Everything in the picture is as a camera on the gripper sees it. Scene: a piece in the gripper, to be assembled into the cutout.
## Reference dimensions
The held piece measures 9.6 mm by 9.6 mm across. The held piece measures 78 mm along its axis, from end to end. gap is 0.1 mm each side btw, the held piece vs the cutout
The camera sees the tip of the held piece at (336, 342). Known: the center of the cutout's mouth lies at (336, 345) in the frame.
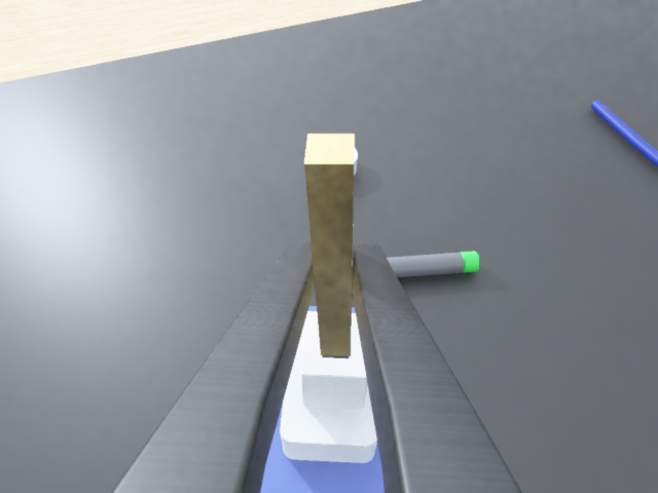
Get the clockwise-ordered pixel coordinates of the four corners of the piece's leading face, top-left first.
(322, 329), (351, 329), (350, 356), (320, 355)

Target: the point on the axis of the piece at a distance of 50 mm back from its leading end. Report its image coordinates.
(332, 240)

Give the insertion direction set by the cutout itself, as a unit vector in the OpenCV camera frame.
[-0.01, 0.68, 0.73]

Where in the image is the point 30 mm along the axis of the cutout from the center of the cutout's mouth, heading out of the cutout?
(338, 295)

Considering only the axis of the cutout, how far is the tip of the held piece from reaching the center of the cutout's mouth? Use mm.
14.5 mm

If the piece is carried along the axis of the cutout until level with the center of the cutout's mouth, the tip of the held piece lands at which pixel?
(335, 364)

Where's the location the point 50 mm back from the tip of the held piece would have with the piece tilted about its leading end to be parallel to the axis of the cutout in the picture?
(340, 235)

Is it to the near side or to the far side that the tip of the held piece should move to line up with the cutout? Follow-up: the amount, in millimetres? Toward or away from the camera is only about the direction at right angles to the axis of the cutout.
Far side, 7.4 mm

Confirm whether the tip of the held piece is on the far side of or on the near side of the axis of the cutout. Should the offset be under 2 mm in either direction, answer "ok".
Near side

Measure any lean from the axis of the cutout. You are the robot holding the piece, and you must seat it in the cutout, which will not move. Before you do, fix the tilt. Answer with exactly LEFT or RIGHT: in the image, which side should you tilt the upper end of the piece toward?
RIGHT

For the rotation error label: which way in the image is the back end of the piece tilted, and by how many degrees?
Left, 2°

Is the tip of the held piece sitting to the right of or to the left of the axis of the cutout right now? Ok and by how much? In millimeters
0.0 mm

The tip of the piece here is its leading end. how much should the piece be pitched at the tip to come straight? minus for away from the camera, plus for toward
+2°

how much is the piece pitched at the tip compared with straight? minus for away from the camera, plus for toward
-2°
